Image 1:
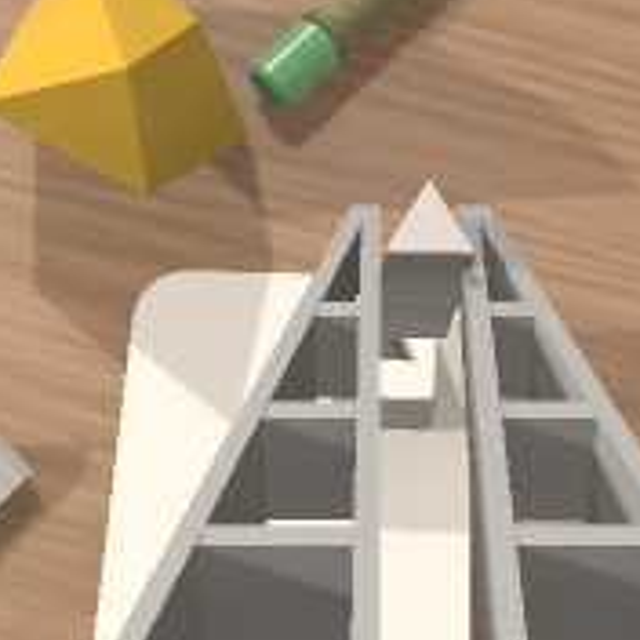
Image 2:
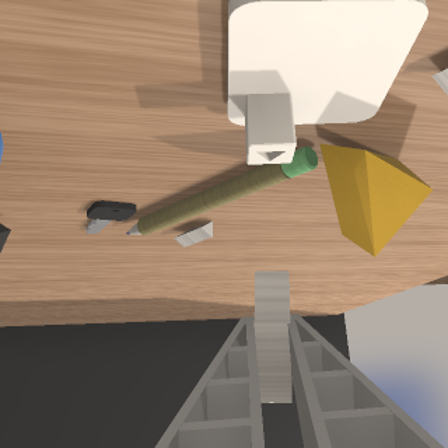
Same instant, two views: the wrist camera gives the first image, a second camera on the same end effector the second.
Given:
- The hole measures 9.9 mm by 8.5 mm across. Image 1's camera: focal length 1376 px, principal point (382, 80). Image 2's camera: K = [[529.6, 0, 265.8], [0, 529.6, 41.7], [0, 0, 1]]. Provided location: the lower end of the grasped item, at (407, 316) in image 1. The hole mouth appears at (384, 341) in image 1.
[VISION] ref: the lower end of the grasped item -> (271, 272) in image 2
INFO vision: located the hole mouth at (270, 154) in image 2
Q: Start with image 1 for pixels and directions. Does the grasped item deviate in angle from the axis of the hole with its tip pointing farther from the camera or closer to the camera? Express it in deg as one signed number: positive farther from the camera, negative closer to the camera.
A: 1

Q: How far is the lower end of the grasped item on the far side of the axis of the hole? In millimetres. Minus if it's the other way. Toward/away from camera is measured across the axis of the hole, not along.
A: -8.4

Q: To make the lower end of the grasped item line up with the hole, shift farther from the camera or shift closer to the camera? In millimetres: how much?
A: 8.4 mm farther
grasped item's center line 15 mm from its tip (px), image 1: (418, 274)
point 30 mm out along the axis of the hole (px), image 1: (384, 269)
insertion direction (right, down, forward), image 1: [0.00, 0.47, 0.88]
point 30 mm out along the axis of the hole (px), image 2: (277, 251)
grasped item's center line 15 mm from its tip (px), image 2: (271, 335)
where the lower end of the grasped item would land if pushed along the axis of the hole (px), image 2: (263, 145)
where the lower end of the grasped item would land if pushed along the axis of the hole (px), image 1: (403, 398)

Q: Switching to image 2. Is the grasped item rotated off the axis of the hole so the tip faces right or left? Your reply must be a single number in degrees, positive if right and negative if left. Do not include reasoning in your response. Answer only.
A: 4

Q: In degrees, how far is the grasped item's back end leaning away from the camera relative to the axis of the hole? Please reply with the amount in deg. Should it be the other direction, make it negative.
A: -1
